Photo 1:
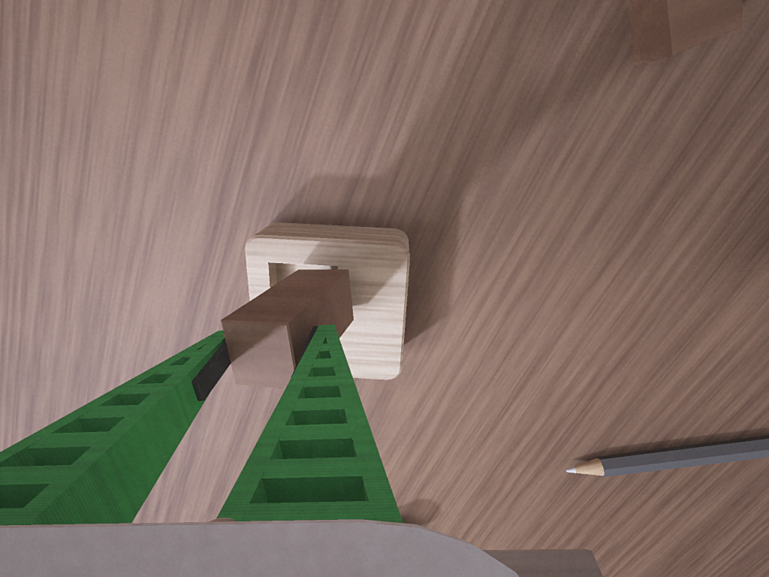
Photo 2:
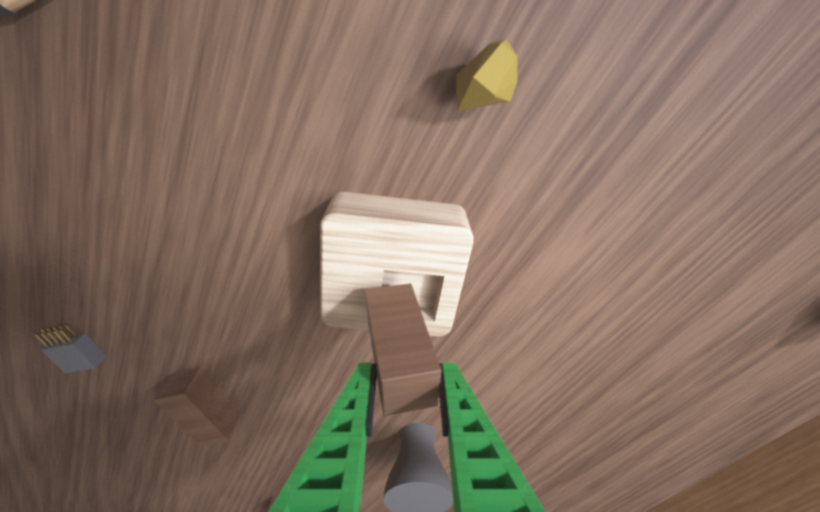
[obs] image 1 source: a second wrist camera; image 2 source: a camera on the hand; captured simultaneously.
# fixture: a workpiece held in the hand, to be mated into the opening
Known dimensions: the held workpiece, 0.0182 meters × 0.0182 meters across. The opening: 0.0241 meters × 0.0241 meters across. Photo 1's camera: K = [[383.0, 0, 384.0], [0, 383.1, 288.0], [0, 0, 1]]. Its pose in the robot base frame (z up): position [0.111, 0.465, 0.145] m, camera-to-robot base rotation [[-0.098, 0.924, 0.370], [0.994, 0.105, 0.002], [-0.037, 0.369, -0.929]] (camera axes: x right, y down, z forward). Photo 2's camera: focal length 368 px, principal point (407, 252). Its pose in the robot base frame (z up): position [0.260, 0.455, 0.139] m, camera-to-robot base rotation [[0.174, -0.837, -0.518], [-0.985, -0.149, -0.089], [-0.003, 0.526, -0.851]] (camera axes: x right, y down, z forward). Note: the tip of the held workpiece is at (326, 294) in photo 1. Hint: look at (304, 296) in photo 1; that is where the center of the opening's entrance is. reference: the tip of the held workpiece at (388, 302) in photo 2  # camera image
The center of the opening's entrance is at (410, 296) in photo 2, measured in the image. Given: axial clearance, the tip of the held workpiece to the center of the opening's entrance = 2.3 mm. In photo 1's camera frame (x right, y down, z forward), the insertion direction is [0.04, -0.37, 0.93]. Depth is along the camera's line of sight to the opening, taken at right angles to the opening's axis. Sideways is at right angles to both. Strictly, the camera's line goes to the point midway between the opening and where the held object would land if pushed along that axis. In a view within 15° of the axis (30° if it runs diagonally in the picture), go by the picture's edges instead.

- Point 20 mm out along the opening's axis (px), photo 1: (288, 321)
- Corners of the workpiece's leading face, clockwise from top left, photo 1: (300, 270), (347, 270), (353, 318), (307, 316)
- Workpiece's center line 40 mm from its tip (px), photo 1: (266, 350)
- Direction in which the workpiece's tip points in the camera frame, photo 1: [0.24, -0.34, 0.91]
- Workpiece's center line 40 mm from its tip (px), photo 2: (409, 386)
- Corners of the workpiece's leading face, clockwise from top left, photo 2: (366, 288), (410, 283), (409, 315), (368, 321)
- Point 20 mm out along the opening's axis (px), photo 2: (410, 331)
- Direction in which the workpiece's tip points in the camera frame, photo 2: [-0.20, -0.55, 0.81]
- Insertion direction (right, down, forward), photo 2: [0.00, -0.53, 0.85]
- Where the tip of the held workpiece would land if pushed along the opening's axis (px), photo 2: (389, 299)
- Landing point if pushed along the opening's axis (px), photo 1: (327, 291)
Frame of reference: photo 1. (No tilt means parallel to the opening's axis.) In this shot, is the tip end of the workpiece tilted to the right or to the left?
It's tilted to the right.
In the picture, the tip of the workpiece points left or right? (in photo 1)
right
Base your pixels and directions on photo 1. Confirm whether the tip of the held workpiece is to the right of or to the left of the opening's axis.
Right
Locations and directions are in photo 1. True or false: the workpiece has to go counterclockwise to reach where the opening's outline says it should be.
False.
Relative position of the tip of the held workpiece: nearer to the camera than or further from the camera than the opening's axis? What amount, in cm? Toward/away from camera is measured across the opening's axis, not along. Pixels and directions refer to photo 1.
Nearer, 0.6 cm
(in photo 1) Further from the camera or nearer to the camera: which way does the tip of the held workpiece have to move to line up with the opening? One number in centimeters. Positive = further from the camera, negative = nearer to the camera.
+0.6
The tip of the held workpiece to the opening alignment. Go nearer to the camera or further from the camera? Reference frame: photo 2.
Nearer
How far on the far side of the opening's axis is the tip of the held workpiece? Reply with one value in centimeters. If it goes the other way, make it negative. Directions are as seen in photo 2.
+0.2
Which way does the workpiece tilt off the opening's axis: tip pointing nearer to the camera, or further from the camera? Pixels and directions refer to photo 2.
Nearer
